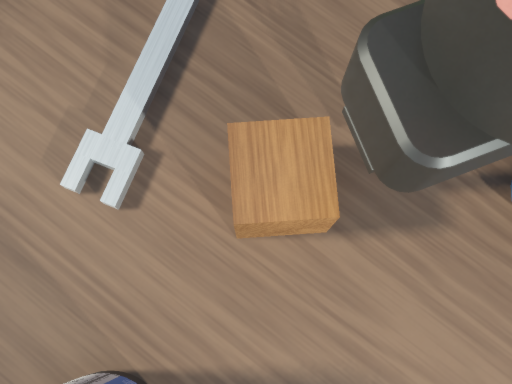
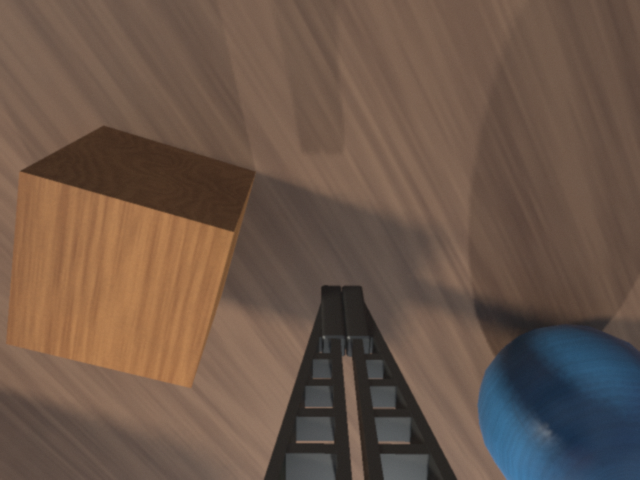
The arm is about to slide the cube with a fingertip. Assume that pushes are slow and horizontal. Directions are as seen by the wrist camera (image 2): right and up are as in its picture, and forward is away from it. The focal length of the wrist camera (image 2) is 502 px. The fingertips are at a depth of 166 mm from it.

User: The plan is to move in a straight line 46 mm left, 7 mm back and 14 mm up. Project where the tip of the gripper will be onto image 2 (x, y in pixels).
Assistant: (196, 253)

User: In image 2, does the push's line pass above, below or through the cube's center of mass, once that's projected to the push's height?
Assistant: Through it

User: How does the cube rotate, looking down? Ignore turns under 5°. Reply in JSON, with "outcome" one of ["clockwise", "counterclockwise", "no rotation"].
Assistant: {"outcome": "no rotation"}

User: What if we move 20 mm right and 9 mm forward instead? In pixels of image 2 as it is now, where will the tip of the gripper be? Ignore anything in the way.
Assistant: (398, 291)
